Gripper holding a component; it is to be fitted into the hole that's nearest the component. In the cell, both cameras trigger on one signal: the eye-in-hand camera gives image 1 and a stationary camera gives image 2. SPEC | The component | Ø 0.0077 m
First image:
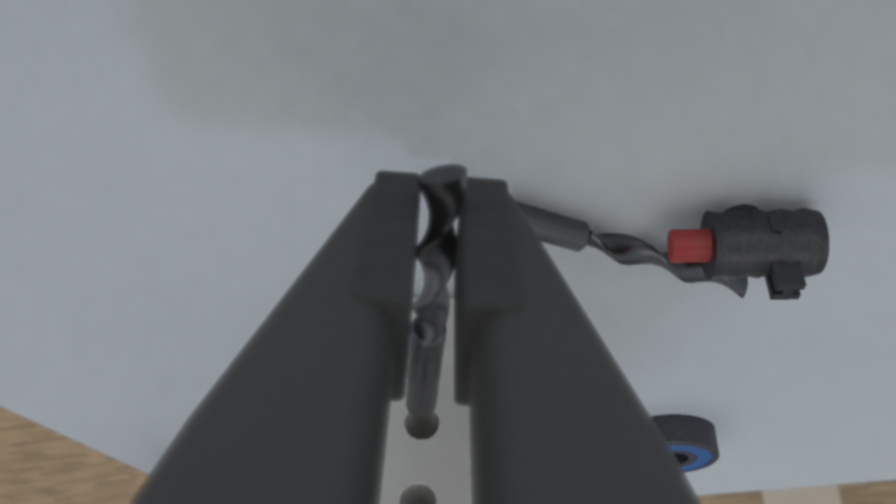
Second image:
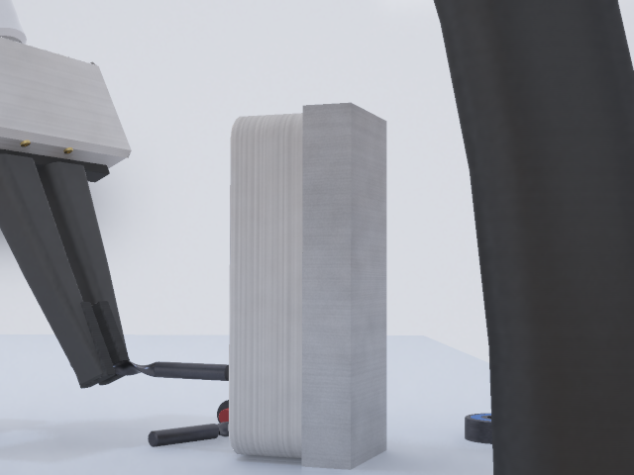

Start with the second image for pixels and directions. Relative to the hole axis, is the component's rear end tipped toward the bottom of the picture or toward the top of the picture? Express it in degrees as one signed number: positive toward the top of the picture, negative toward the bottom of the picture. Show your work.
Leading end at (229, 372)
50 mm back along its center line: (139, 368)
If it were straight, that would be at (135, 369)
The difference has a component of 1.0 px toward the top of the picture
At about 2.09 px/mm, that's 1.0 / 2.09 = 0.5 mm
Its rear end leans asin(0.5 / 50) = 1° that way, so its leading end points toward the bottom of the picture
Answer: +1
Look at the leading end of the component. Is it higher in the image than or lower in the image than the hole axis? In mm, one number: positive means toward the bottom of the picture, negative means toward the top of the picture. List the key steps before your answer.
Leading end at (229, 372), hole at (245, 369)
Gap along the axis ≈ 7.7 mm
Pushed straight in, it lands at (245, 373)
Its miss has a component of 3.7 px toward the bottom of the picture
Scale that way ≈ 2.18 px/mm
Offset = 3.7 / 2.18 = 1.7 mm
Answer: +1.7
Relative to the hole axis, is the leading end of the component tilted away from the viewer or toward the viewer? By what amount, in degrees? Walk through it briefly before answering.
Leading end at (229, 372)
50 mm back along its center line: (139, 368)
If it were straight, that would be at (135, 369)
The difference has a component of 4.2 px away from the viewer
At about 1.03 px/mm, that's 4.2 / 1.03 = 4.1 mm
Its rear end leans asin(4.1 / 50) = 5° that way, so its leading end points toward the viewer
Answer: 5° toward
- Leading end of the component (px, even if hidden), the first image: (421, 404)
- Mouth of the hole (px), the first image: (421, 422)
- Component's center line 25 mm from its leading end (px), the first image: (425, 359)
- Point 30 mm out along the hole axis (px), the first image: (416, 371)
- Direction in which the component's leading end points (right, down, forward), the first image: [-0.07, 0.56, 0.83]
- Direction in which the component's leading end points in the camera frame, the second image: [0.91, -0.01, -0.42]
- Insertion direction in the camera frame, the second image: [0.94, -0.01, -0.35]
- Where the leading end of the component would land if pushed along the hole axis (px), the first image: (422, 416)
